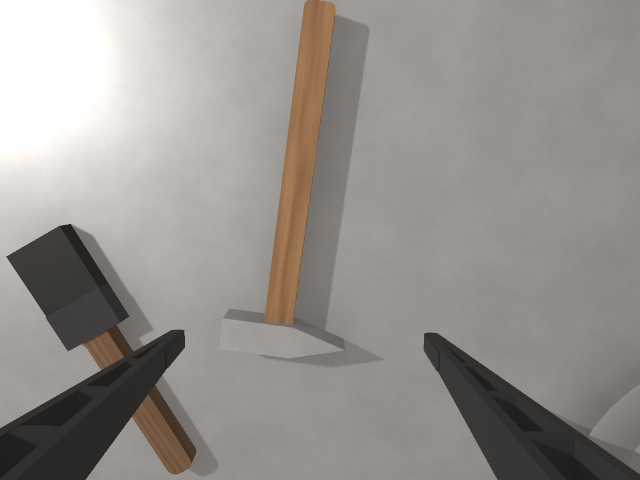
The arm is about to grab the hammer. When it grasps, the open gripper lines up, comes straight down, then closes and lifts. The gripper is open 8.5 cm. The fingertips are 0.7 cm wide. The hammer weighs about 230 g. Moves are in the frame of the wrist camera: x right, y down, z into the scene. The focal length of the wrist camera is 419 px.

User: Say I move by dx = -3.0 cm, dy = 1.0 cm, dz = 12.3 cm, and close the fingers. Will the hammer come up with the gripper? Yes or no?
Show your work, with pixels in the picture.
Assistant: Open fingertips: (199, 310) and (330, 311)
Their height above the table: 0.8 cm
Way in: clear.
The fingers overlap it by 1.2 cm from their tips.
Width at the pads: 4.3 cm
Once gripped, the pads press on it about 5° from head-on.
Weight: about 230 g
Center of mass: (276, 312), 1.3 cm horizontally from the middle of where it's gripped
The pads can hold that.
Answer: Yes
